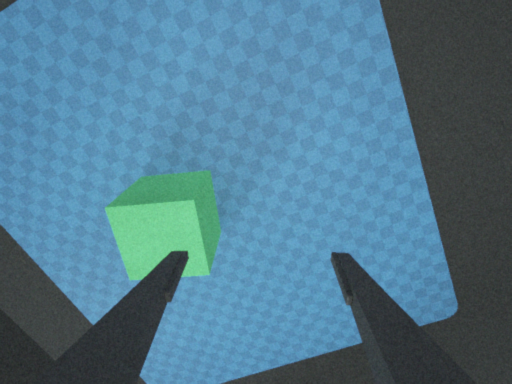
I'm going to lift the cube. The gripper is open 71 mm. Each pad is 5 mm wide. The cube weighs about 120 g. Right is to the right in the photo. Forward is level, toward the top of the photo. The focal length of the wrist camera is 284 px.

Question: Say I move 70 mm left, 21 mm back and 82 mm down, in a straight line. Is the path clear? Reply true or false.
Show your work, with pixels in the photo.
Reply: Path of the gripper's tip: (259, 254) to (173, 213)
Height above the table: 74 mm to -9 mm
After 31 mm, a finger hits the cube at (161, 235).
Answer: false

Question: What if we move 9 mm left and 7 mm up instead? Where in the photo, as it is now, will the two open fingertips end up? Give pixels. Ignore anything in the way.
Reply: (167, 261) and (315, 263)

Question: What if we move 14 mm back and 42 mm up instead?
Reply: (165, 350) and (350, 354)

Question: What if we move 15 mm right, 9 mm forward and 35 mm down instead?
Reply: (225, 206) and (344, 207)
